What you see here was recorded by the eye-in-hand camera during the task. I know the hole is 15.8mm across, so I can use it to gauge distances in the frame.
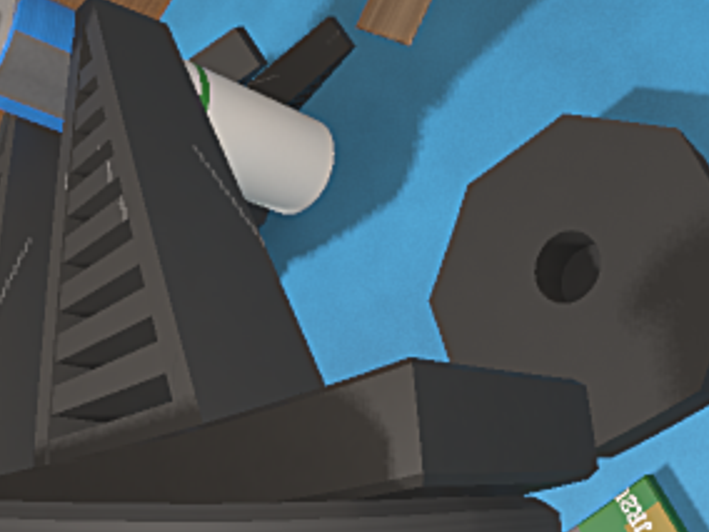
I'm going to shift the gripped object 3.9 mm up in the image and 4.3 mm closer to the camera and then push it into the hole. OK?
Not yet. Swing the gripped object's tail end 2° closer to the camera, pivoting on its tip. Then make that move, and push it straight in.
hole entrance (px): x=567, y=266
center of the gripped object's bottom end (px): x=299, y=166
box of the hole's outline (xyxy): [534, 230, 600, 303]
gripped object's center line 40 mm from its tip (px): x=60, y=68
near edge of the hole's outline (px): x=596, y=280
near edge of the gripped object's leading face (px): x=329, y=181
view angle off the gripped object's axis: 50°
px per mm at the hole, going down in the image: 4.8
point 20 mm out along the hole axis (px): x=525, y=246
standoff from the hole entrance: 79.2 mm
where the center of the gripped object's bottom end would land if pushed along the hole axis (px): x=543, y=276
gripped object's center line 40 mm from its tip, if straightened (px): x=69, y=62
